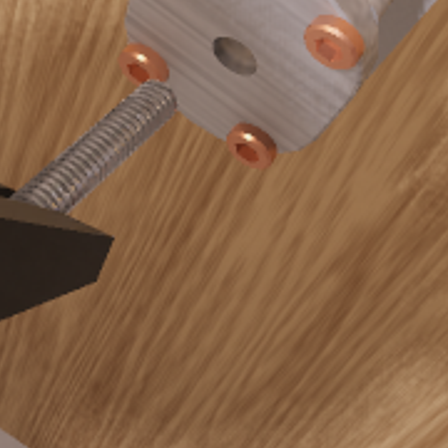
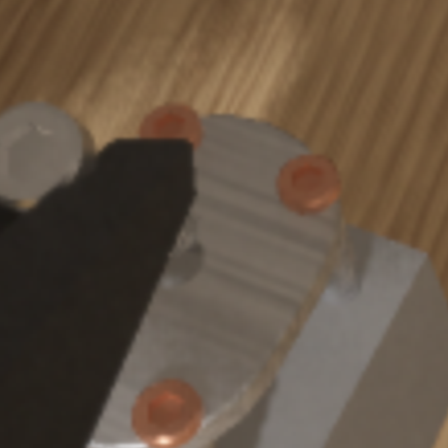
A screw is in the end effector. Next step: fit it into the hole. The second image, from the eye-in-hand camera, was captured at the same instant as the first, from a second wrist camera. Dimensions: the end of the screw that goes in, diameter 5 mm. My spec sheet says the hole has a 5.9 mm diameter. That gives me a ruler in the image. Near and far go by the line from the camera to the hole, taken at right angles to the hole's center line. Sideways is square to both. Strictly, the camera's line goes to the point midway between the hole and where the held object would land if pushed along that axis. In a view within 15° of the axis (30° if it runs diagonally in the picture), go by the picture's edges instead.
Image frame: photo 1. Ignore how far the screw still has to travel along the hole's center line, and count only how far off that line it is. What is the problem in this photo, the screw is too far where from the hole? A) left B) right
A
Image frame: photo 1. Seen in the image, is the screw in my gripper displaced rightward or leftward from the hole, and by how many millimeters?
Leftward, 3.7 mm
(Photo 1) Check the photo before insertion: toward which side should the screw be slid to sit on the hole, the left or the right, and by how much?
The right, 3.7 mm
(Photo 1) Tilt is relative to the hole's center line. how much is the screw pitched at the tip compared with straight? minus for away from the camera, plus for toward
-18°
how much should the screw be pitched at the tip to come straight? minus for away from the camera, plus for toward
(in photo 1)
+18°
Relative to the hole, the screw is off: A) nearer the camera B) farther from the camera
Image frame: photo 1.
A
